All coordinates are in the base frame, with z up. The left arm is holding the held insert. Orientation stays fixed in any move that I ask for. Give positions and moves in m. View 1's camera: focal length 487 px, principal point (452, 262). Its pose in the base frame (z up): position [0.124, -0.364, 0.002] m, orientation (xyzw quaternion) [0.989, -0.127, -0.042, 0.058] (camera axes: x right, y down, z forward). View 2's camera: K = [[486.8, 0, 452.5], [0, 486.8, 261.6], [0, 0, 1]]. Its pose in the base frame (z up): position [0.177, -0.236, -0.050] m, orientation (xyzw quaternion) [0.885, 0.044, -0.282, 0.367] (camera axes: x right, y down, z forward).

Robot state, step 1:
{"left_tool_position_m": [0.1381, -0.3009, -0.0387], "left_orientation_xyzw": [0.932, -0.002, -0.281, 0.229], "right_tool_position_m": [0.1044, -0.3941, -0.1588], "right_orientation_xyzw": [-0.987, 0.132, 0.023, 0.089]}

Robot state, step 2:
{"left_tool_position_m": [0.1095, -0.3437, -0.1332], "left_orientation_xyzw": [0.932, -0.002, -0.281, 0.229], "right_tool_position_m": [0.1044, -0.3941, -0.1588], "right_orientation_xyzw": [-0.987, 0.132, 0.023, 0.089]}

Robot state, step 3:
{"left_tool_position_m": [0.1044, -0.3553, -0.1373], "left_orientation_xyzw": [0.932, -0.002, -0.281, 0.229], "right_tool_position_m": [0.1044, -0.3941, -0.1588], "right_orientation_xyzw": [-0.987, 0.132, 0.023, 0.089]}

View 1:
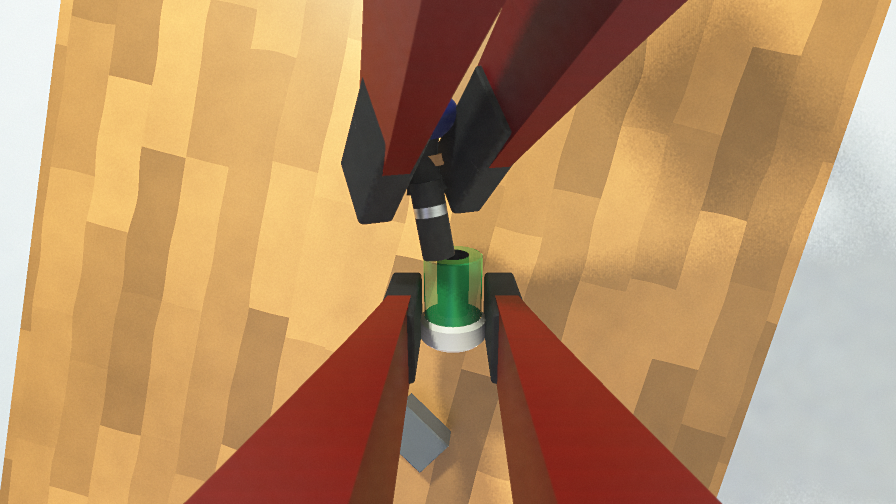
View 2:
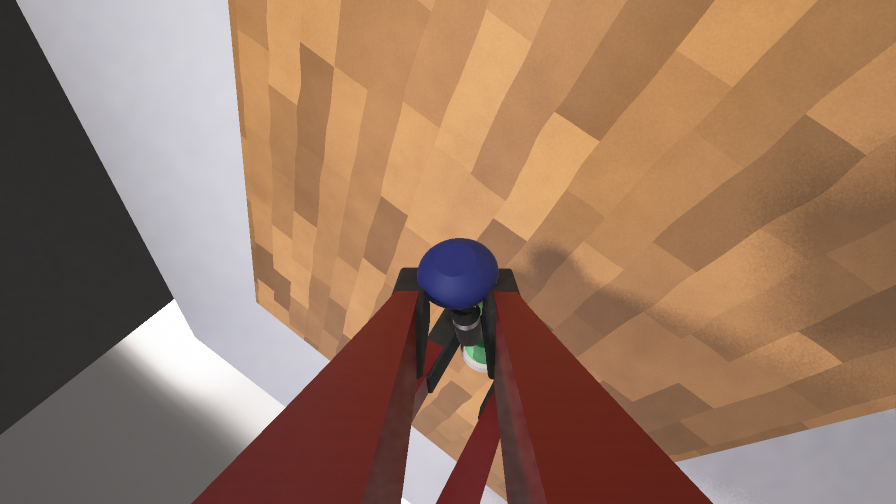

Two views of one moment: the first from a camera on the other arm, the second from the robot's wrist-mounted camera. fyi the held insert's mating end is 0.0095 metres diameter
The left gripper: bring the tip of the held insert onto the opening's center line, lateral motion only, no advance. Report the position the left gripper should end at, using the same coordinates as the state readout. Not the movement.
[0.1082, -0.3546, -0.1450]
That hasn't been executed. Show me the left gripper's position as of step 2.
[0.1095, -0.3437, -0.1332]
